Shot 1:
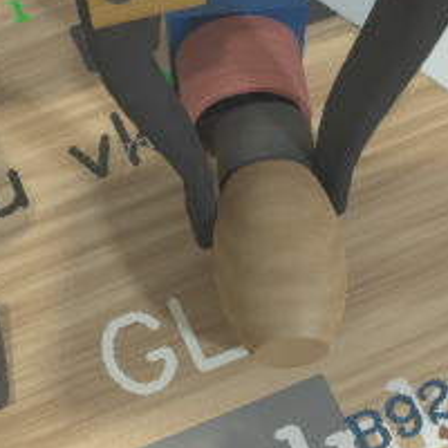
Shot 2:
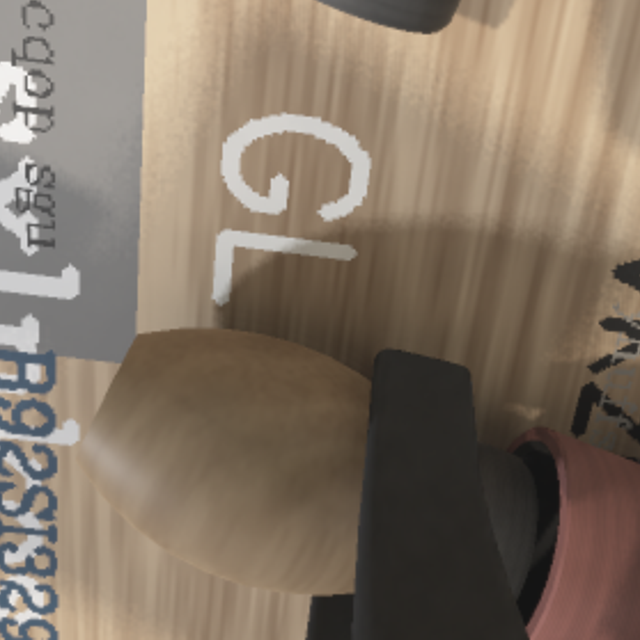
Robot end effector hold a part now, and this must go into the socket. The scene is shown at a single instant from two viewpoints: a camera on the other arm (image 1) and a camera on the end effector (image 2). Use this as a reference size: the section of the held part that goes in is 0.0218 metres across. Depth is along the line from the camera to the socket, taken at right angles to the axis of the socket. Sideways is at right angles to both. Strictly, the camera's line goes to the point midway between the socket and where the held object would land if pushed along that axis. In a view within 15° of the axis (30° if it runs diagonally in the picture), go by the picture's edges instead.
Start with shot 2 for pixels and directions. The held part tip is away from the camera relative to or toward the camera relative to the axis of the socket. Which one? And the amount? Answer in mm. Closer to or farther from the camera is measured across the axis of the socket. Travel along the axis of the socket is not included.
3.2 mm away
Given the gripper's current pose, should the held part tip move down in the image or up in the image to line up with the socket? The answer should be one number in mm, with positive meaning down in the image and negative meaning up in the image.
-1.1
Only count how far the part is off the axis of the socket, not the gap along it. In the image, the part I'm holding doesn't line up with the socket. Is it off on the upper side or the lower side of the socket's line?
lower
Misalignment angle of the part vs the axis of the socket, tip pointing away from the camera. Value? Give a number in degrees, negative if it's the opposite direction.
+1
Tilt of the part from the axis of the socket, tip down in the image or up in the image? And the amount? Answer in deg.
1° down
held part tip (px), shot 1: x=262, y=129
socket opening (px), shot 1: x=248, y=125
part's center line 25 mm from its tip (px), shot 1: x=275, y=227
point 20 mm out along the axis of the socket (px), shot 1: x=260, y=203
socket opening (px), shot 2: x=511, y=538
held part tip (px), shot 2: x=497, y=543
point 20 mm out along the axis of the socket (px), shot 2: x=369, y=486
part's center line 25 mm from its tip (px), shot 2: x=323, y=477
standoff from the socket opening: 0.4 mm
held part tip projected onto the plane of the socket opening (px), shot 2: x=500, y=544
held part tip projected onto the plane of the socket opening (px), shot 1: x=262, y=127
